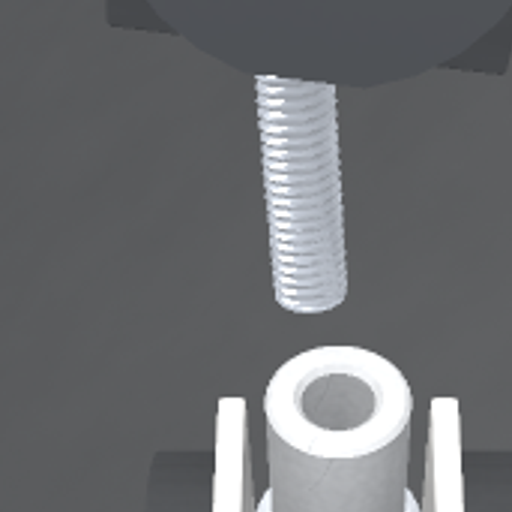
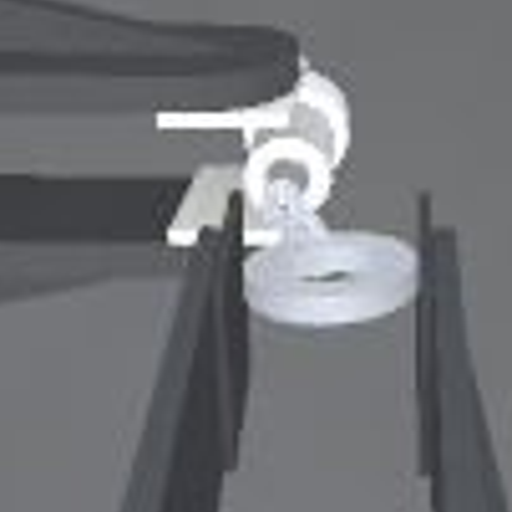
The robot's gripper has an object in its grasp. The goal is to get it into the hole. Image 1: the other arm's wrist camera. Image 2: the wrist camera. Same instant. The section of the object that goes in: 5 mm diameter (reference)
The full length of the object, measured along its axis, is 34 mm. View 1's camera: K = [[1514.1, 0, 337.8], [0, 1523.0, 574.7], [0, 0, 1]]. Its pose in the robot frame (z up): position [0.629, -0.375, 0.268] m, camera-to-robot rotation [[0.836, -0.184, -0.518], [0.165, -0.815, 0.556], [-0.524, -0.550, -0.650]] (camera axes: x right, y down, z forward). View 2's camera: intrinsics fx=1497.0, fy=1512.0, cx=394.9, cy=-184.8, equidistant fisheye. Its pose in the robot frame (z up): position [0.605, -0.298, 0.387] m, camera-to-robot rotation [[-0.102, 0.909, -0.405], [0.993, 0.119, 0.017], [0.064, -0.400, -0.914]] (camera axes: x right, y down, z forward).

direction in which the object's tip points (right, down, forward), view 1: [0.06, 0.77, 0.64]
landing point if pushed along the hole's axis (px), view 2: (286, 166)
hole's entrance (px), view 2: (287, 180)
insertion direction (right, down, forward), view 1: [0.00, 0.56, 0.83]
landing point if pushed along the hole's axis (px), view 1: (313, 396)
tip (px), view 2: (280, 198)
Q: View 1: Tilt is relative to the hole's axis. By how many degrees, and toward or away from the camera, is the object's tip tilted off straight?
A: 16 degrees, toward the camera.
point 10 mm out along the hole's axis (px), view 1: (338, 298)
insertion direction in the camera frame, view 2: [0.00, -0.14, 0.99]
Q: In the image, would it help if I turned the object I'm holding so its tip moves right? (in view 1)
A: No
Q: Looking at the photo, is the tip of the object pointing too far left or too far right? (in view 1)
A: It's pointing too far right.
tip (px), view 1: (311, 295)
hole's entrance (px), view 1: (338, 396)
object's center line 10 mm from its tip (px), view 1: (300, 155)
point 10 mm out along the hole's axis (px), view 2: (281, 212)
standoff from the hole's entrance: 10.2 mm
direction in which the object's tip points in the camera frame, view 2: [-0.27, -0.07, 0.96]
